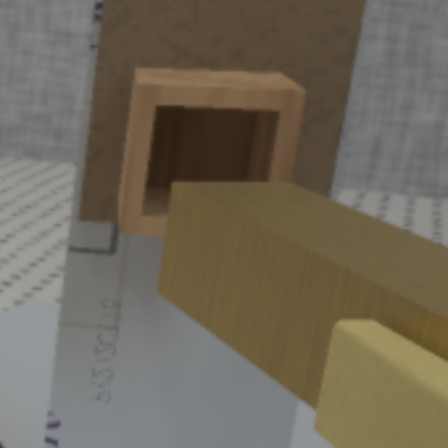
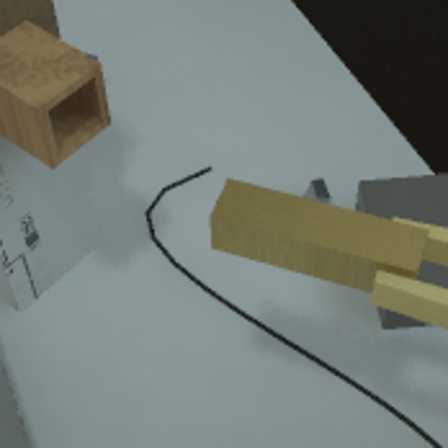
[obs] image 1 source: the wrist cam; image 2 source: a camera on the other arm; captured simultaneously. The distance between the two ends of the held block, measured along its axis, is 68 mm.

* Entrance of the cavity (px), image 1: (208, 164)
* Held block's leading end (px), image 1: (220, 237)
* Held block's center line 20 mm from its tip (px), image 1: (285, 273)
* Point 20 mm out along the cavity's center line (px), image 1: (215, 181)
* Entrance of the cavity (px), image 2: (76, 116)
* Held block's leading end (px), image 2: (219, 213)
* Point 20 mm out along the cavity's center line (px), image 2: (114, 140)
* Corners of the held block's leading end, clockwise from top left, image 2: (227, 177), (228, 210), (211, 248), (209, 216)
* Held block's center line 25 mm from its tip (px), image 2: (290, 232)
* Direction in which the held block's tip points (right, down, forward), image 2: [-0.94, -0.25, 0.24]
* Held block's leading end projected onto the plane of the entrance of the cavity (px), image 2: (71, 120)
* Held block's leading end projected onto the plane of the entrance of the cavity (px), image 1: (194, 164)
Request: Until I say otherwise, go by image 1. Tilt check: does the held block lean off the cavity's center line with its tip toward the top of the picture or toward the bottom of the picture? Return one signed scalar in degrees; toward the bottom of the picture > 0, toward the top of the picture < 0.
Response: -1
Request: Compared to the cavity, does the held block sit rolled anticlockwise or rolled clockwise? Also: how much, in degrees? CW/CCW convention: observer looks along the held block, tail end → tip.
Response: 0°
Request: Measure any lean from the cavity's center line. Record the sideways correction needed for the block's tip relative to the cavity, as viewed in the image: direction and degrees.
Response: Right, 20°
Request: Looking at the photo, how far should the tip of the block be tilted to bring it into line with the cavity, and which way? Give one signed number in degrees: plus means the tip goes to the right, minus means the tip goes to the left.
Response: 20°
